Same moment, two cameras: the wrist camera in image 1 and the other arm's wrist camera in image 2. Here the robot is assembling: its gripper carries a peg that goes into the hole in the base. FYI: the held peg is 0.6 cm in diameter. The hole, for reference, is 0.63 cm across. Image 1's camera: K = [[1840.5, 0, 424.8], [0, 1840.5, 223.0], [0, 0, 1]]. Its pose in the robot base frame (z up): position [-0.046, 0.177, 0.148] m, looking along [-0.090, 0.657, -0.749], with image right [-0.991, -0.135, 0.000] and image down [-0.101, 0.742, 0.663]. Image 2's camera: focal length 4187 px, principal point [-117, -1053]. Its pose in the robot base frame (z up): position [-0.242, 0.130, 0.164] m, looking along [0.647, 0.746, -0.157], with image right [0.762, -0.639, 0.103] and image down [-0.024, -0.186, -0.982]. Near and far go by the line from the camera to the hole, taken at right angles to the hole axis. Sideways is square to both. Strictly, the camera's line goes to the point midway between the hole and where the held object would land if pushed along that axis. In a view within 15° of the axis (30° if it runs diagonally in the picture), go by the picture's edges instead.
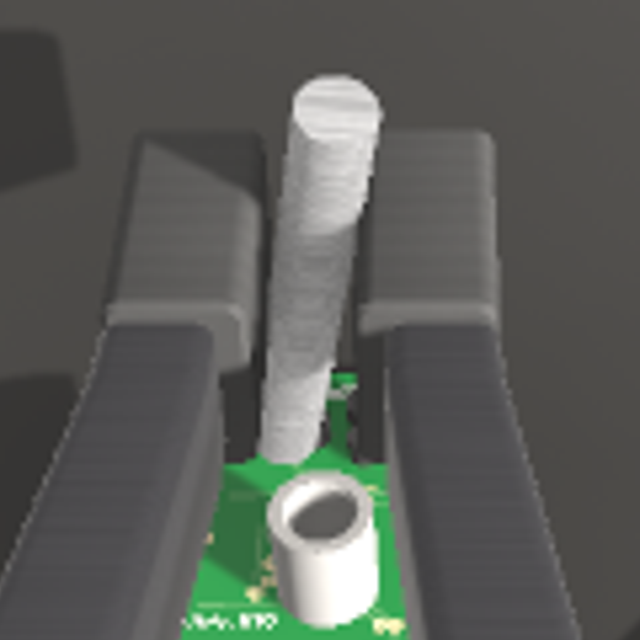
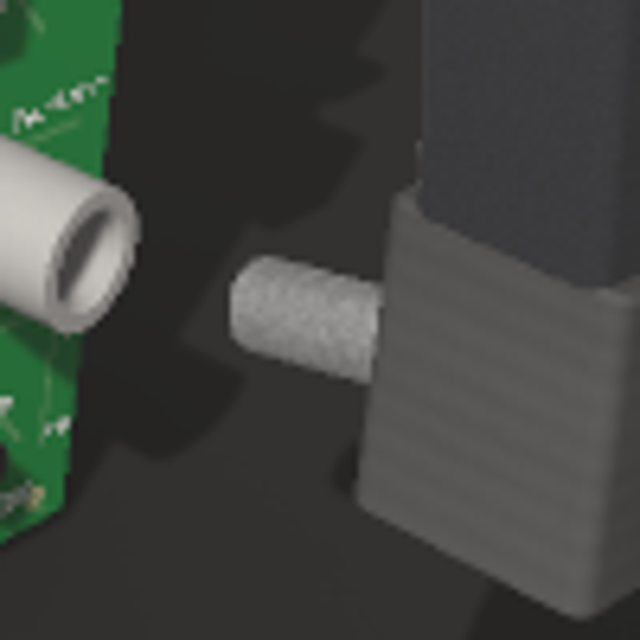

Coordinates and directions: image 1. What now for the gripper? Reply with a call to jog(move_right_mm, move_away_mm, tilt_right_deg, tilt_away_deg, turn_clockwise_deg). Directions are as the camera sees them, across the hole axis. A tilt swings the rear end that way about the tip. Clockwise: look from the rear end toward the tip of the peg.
jog(2.4, 0.8, -8, 15, 0)
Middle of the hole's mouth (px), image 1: [320, 511]
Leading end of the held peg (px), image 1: [284, 434]
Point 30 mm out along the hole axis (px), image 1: [295, 277]
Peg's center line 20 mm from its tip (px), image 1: [303, 318]
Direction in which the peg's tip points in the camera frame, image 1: [-0.14, 0.56, 0.82]
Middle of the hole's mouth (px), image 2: [91, 261]
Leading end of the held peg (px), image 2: [261, 304]
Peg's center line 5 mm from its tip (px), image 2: [317, 319]
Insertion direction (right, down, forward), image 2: [-0.76, -0.18, 0.63]
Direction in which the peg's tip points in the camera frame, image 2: [-0.64, 0.06, 0.77]
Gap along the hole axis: 12.0 mm
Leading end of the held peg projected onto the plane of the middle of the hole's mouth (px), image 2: [114, 234]
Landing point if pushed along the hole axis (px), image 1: [294, 521]
